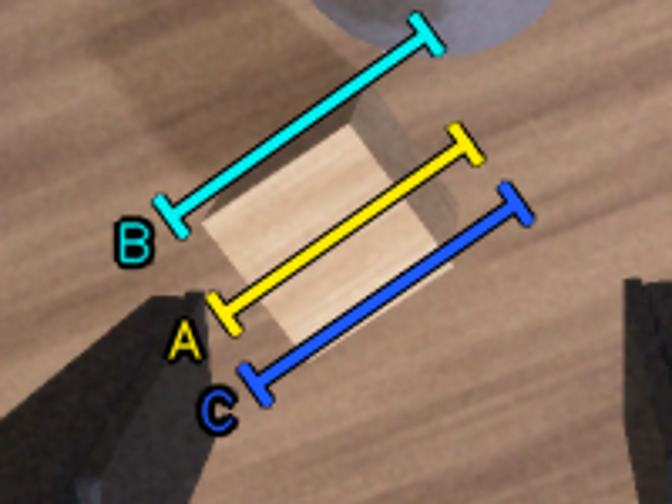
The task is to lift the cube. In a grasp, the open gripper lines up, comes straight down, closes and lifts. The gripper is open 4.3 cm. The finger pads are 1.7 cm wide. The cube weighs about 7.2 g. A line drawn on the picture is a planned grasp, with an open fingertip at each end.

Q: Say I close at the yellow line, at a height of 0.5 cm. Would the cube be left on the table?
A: No.
